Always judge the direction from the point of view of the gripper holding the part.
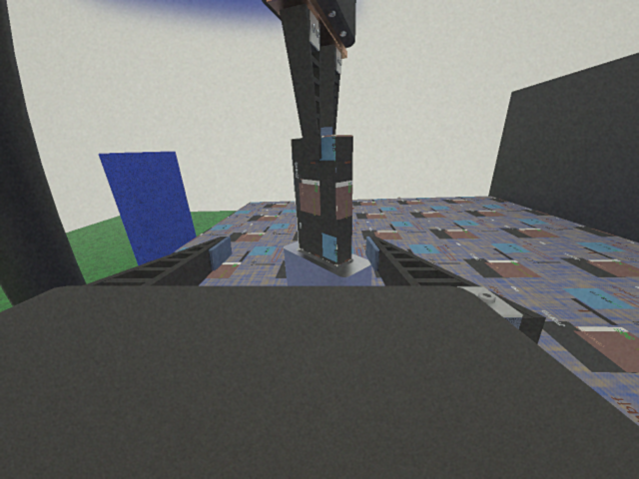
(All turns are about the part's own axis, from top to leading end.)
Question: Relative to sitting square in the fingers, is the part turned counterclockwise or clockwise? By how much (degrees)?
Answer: clockwise, 30°
